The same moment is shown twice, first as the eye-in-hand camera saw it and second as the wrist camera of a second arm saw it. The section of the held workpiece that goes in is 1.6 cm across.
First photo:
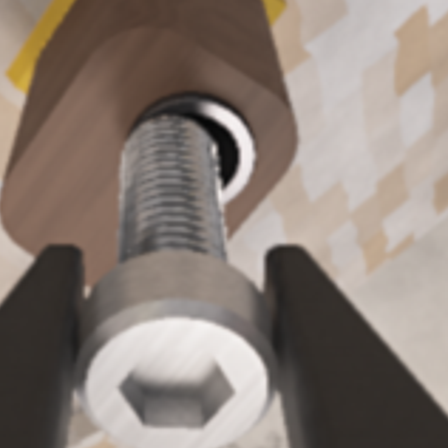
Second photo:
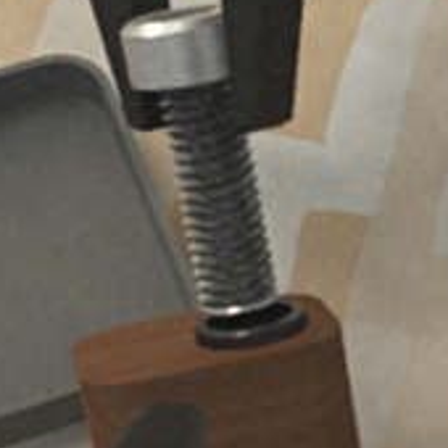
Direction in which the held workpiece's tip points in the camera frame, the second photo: [0.17, 0.94, 0.30]
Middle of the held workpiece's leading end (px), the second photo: (240, 303)

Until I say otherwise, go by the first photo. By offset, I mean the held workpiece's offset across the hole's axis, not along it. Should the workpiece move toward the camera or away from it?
away

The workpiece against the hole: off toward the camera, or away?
toward the camera
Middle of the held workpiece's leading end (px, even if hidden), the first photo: (168, 156)
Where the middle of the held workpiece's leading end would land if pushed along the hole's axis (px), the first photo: (168, 151)
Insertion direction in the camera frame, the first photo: [0.03, -0.49, 0.87]
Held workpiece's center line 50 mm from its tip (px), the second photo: (191, 50)
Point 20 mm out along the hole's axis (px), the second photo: (231, 216)

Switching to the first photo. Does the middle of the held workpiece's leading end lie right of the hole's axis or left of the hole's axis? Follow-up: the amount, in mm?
Left, 4 mm

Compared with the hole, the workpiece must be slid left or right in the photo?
Right
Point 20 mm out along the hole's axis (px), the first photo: (193, 219)
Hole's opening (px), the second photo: (249, 315)
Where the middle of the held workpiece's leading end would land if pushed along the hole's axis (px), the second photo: (241, 312)

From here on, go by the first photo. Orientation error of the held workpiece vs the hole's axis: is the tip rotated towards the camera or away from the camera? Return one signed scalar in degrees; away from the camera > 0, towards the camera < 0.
-2

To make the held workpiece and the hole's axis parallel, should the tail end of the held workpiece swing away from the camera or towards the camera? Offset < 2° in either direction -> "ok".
ok
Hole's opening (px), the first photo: (190, 158)
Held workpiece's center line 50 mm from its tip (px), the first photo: (175, 350)
